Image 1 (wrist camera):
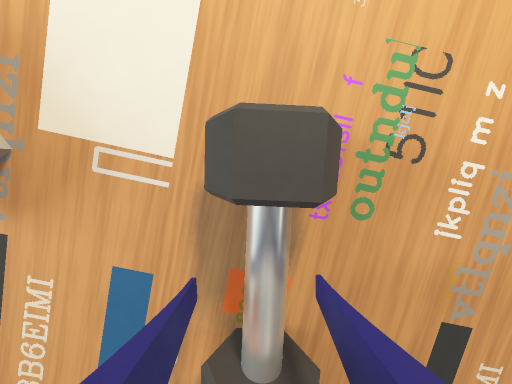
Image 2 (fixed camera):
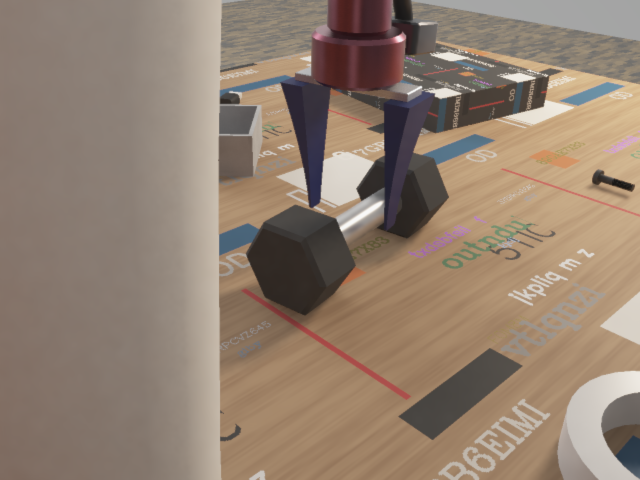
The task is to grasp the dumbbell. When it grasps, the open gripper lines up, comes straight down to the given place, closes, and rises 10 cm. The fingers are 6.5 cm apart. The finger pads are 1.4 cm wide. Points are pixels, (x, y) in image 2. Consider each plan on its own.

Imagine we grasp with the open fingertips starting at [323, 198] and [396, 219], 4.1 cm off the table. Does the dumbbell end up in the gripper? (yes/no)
no

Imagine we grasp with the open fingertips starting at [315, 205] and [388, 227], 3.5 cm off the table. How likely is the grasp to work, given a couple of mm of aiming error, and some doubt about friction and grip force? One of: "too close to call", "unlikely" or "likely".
too close to call

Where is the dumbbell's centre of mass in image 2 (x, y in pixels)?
[355, 222]
